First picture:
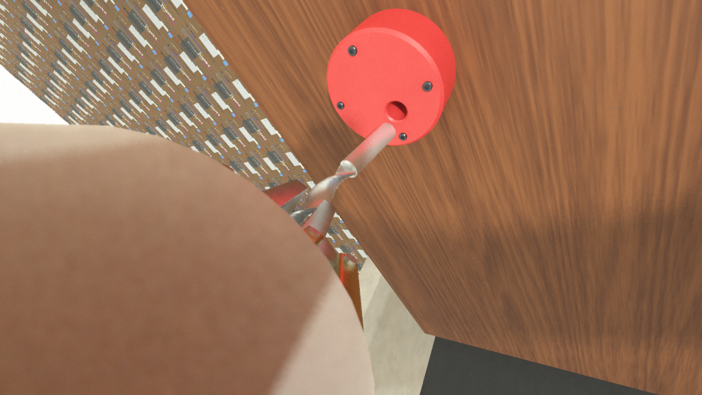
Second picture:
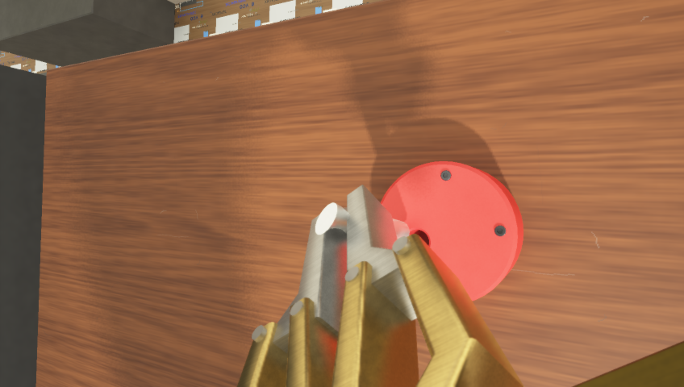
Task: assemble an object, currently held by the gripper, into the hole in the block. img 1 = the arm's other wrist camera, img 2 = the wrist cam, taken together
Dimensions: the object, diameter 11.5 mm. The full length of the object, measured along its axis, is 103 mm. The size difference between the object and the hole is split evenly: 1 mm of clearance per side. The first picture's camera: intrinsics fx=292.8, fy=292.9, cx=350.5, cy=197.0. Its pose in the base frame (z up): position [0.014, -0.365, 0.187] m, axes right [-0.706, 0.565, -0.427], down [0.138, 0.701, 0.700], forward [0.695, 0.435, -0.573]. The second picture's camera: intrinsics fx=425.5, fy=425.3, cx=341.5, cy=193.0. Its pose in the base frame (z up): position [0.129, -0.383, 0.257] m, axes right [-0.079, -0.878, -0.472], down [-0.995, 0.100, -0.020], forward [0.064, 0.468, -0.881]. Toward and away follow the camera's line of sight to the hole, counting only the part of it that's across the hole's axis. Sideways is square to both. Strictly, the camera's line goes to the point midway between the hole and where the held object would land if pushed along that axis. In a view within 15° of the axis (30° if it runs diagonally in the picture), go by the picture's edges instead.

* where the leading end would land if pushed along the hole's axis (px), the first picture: (393, 123)
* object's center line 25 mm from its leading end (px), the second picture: (387, 229)
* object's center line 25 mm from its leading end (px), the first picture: (367, 150)
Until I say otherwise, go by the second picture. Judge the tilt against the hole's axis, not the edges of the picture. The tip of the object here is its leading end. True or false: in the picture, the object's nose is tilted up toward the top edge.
False
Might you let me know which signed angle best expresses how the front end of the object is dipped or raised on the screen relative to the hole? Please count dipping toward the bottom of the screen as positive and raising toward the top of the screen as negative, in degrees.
+4°
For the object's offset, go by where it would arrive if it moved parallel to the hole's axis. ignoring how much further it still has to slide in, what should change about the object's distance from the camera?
make it closer
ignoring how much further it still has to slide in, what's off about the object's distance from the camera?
it's too far
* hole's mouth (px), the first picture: (396, 111)
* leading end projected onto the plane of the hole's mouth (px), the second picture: (404, 230)
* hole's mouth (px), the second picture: (416, 241)
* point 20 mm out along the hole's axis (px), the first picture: (384, 130)
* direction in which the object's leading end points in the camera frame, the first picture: [0.56, -0.60, 0.56]
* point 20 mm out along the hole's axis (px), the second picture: (404, 245)
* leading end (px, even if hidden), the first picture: (388, 130)
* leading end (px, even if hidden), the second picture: (399, 231)
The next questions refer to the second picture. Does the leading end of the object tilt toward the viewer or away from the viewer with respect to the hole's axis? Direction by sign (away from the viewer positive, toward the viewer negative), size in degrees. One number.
9
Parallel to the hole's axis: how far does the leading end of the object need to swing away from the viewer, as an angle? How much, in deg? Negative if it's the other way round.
-9
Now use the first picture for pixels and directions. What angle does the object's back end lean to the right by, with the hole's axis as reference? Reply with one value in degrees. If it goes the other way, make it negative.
-10
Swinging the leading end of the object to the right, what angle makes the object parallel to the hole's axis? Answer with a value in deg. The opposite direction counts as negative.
-10
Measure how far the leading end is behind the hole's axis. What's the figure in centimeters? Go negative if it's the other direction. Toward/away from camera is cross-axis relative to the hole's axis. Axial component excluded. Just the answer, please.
0.9
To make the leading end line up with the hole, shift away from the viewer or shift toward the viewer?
toward
